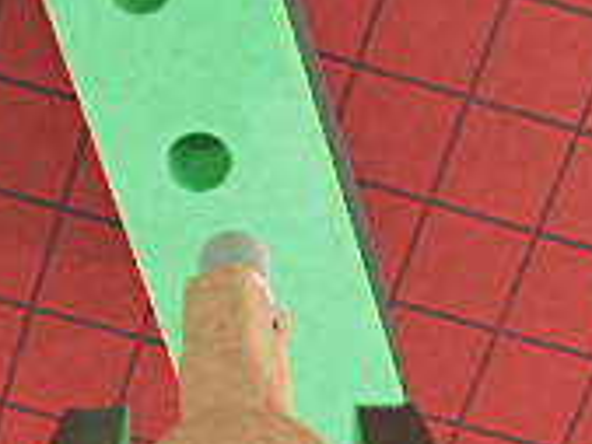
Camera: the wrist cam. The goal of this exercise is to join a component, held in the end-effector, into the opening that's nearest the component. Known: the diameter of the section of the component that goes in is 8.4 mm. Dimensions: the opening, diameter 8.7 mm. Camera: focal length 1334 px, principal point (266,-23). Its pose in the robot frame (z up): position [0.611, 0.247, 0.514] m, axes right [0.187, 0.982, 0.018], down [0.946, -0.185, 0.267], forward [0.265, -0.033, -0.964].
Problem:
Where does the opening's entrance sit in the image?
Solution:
(198,162)

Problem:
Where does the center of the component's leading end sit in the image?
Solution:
(231,260)

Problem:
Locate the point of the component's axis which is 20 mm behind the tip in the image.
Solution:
(234,353)

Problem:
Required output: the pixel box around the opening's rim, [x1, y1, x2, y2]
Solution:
[165, 132, 230, 192]

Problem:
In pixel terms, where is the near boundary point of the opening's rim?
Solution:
(199,132)

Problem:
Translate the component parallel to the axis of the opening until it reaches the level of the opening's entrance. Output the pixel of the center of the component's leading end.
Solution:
(232,182)

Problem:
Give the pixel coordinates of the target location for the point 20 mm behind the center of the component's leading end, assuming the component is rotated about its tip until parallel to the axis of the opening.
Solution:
(230,351)

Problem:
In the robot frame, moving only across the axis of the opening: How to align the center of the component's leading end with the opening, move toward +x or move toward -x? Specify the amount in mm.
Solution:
3.7 mm -x

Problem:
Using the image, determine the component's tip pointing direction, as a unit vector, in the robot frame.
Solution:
[-0.01, -0.02, -1.00]

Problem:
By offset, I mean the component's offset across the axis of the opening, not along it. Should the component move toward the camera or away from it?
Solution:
toward

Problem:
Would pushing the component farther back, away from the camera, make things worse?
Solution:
Yes

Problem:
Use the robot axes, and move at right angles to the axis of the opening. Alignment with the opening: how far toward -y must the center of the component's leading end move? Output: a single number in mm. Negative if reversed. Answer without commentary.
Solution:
3.9
